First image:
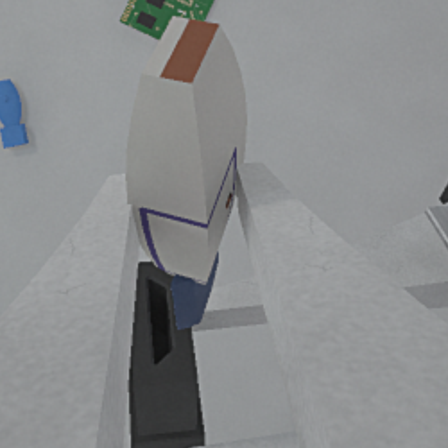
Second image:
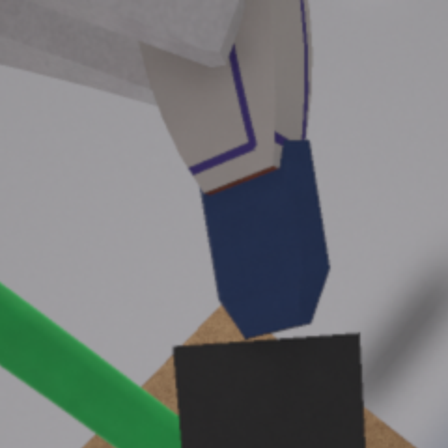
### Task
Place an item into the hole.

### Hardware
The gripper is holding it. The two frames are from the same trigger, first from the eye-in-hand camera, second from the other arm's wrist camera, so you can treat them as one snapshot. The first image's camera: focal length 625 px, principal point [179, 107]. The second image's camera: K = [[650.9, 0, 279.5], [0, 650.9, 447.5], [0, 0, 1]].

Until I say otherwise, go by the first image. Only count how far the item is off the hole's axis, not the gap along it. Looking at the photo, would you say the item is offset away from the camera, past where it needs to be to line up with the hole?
Yes

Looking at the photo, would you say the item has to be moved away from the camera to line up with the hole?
No

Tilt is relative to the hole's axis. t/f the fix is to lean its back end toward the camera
false

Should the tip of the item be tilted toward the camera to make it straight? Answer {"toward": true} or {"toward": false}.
{"toward": true}

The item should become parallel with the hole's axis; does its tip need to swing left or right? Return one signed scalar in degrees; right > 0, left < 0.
-3

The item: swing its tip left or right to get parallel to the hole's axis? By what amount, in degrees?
Left, 3°

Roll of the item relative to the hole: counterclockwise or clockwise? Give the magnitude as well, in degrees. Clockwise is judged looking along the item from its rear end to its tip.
Clockwise, 25°

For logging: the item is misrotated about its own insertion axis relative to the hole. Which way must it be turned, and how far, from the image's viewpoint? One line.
counterclockwise 25 degrees

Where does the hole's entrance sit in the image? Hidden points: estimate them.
[160, 317]

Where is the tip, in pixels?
[202, 303]

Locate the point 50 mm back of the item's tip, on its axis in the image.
[187, 119]

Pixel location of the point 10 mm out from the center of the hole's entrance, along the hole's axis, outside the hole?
[158, 285]

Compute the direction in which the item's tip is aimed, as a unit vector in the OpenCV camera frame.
[0.06, 0.68, 0.73]

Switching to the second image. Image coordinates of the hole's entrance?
[268, 340]

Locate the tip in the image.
[274, 331]

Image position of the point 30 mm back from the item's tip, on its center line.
[234, 89]

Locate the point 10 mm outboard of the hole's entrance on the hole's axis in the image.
[263, 265]

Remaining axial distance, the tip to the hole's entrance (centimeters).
0.08 cm

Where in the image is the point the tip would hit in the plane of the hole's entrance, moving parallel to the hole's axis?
[274, 338]

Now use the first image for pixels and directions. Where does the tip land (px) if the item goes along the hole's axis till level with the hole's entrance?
[201, 306]

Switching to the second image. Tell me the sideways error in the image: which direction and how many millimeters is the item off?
Right, 0.8 mm

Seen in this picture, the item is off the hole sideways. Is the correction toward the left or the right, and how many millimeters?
Toward the left, 0.8 mm

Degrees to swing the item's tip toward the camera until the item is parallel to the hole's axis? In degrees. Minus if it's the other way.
-5

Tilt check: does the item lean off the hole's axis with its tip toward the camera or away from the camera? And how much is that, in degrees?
Toward, 5°
